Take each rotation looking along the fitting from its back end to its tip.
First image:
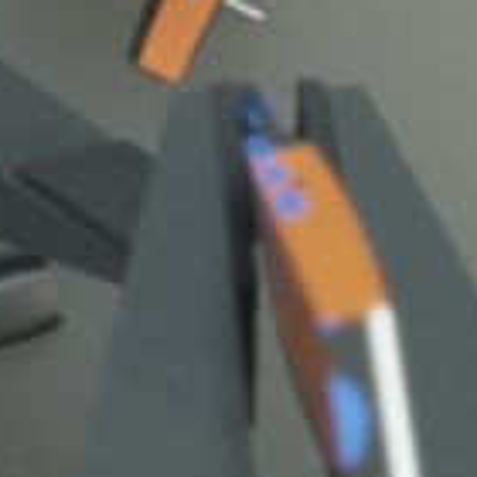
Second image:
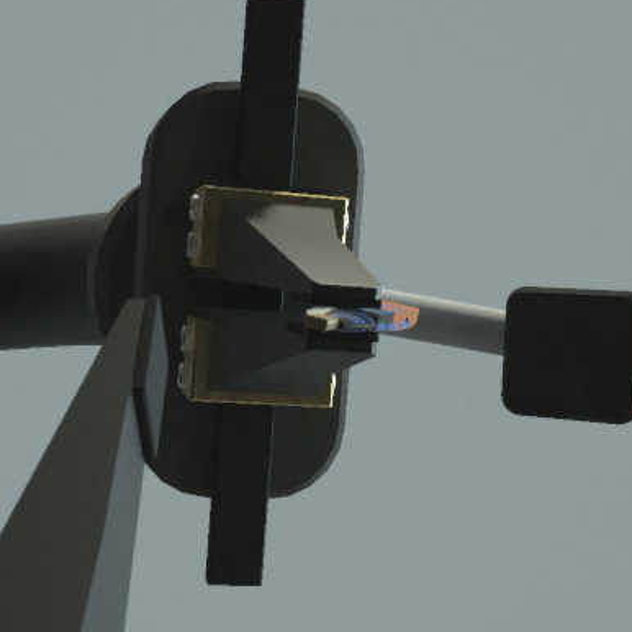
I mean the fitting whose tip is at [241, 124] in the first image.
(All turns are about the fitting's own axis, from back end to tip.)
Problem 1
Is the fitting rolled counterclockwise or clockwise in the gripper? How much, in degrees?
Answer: counterclockwise, 8.0 degrees
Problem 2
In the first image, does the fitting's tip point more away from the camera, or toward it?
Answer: away
